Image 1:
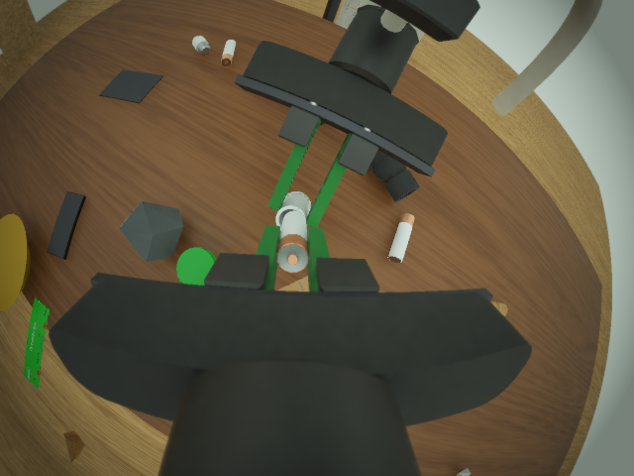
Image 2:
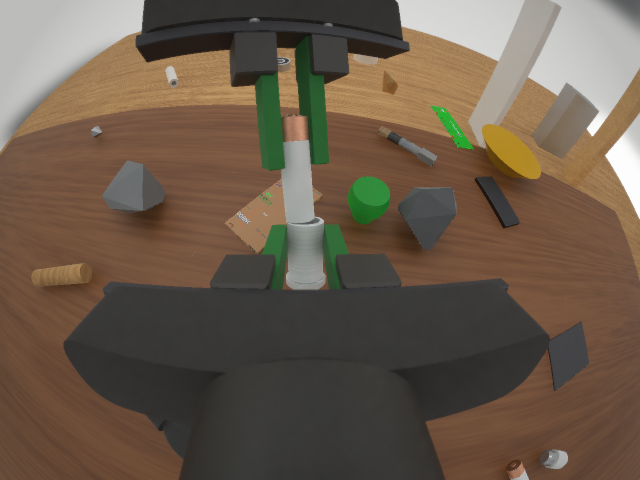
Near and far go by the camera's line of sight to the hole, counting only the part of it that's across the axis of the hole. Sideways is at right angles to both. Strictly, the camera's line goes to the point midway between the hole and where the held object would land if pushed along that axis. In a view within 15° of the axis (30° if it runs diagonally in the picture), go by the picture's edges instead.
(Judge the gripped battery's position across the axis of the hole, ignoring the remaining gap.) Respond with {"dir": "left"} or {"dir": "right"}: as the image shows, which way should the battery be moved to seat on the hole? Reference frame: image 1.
{"dir": "left"}

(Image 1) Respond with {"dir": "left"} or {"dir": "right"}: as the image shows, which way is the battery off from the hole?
{"dir": "right"}

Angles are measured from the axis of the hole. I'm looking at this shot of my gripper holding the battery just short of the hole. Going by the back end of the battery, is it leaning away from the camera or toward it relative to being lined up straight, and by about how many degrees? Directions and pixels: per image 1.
Toward the camera, 3°

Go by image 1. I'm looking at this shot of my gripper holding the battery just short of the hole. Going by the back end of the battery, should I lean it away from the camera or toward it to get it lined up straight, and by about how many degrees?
Away from the camera, 3°

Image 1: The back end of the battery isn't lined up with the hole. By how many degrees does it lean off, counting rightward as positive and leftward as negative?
+5°

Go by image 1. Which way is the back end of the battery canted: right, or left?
It's canted right.

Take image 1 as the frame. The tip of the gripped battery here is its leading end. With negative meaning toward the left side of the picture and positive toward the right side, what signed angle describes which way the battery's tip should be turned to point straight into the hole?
+5°
